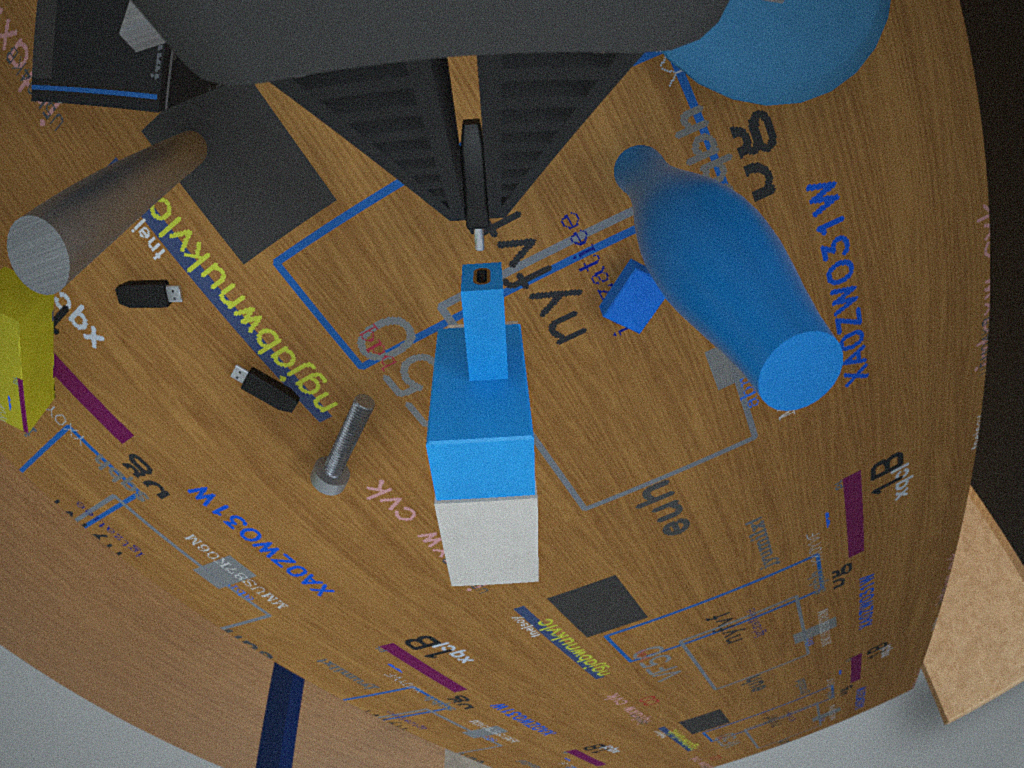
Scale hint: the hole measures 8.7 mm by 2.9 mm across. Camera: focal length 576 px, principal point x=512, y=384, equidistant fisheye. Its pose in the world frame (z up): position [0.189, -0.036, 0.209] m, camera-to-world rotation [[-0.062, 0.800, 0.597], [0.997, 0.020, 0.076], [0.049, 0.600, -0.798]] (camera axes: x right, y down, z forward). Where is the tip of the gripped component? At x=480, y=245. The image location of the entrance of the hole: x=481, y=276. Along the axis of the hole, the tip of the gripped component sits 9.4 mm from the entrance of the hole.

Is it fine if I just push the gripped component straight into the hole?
Yes. It's lined up and straight, so guide it straight in.

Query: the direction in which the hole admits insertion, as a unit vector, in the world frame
[0.99, 0.10, 0.00]

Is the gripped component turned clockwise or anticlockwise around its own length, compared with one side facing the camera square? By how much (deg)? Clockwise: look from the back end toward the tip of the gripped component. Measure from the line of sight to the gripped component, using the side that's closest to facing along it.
2 degrees clockwise
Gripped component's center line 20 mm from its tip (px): x=474, y=175
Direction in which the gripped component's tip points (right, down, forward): [0.04, 0.80, 0.60]
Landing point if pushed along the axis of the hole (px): x=482, y=276
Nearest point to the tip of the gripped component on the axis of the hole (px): x=479, y=245
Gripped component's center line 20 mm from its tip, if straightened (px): x=475, y=175
